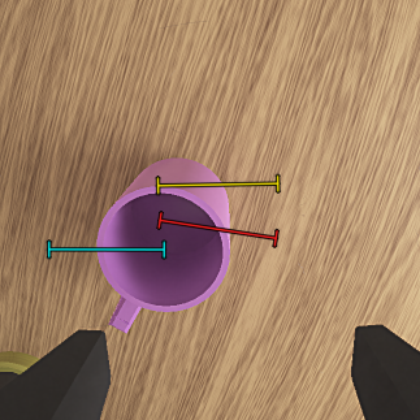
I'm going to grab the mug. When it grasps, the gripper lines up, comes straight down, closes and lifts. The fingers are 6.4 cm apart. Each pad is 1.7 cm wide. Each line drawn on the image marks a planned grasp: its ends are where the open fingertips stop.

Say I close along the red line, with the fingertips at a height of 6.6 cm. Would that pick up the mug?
Yes
